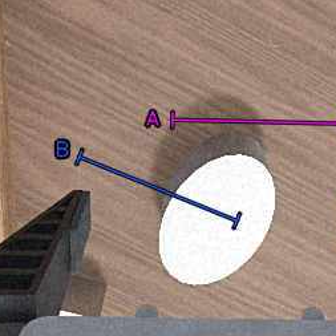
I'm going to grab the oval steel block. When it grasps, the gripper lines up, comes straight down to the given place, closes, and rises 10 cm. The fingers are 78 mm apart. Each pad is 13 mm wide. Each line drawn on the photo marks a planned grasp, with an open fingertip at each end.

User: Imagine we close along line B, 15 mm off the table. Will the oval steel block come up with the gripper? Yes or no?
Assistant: No
